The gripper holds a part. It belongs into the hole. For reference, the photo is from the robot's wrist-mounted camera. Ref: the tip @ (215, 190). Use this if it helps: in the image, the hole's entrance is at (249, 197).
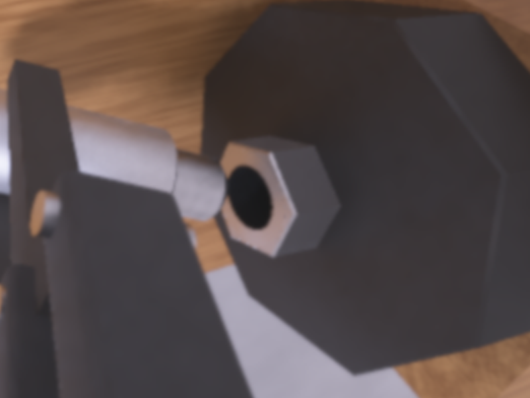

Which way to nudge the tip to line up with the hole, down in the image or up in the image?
down

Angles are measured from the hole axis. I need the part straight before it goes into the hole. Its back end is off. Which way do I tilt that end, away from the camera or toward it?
Toward the camera.

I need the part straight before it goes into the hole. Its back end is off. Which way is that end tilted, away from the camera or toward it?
Away from the camera.

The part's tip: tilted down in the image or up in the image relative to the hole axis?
down

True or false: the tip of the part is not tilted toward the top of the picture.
True

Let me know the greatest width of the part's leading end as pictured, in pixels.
45 px

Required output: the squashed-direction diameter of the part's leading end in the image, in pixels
24 px

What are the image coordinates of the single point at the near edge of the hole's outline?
(271, 193)

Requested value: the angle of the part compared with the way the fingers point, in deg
90°

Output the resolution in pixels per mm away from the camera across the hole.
3.2

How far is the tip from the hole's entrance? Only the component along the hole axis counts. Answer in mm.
8 mm

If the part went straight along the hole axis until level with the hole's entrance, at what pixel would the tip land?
(247, 185)

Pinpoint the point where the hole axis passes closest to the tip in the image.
(217, 203)

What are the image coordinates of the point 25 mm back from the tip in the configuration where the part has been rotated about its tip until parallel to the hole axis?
(107, 209)
